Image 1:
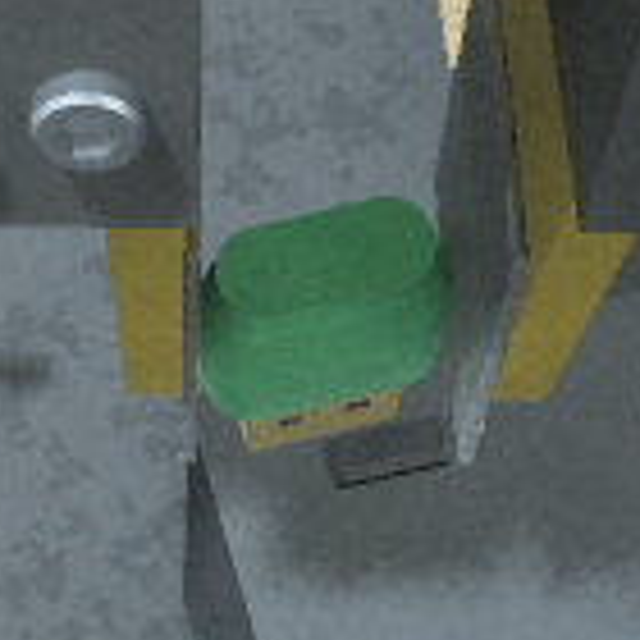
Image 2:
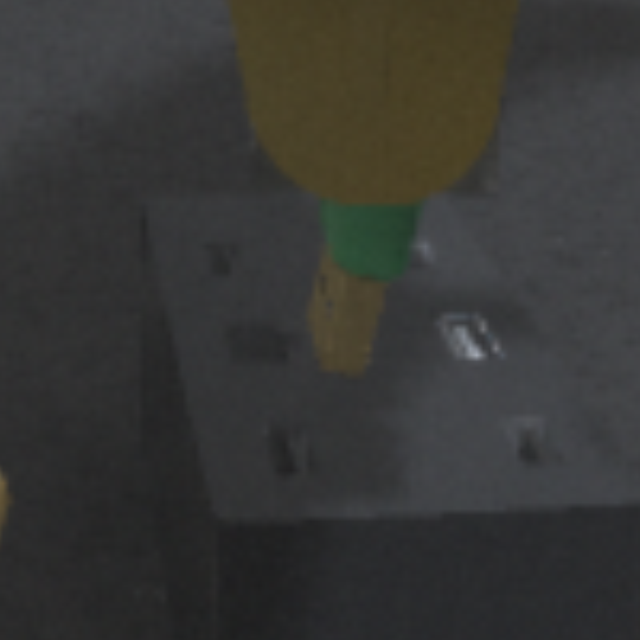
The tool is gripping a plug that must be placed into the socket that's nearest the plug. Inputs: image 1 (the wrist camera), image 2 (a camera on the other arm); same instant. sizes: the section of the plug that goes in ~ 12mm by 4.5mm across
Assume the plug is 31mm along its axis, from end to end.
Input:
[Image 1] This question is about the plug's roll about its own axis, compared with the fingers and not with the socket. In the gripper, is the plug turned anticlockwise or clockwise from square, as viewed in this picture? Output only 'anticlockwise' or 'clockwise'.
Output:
anticlockwise
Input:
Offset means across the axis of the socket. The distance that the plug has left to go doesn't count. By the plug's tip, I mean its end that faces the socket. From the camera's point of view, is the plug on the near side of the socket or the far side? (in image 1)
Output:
The near side.
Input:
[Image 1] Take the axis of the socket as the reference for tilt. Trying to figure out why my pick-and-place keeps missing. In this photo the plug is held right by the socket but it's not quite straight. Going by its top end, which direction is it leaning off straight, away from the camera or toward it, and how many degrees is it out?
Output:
Toward the camera, 11°
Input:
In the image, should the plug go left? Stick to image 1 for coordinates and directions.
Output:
No
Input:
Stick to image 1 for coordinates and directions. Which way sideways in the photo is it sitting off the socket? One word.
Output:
left
